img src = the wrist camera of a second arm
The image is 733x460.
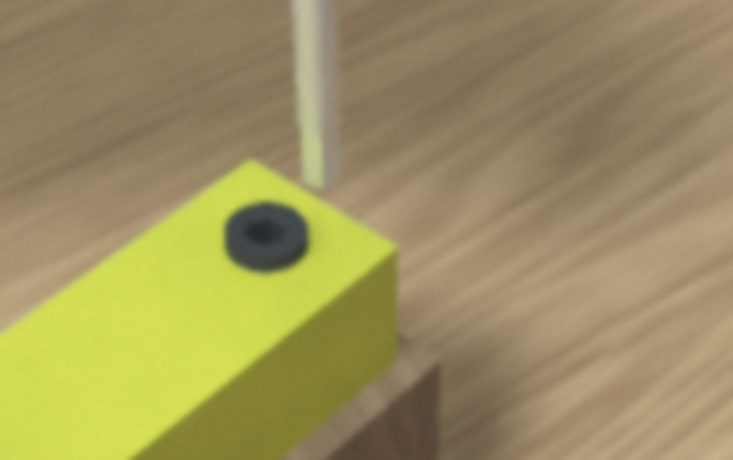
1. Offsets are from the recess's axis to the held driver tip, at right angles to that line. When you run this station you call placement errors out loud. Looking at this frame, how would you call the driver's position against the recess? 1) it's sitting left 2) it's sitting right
2

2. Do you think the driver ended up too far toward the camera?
Yes
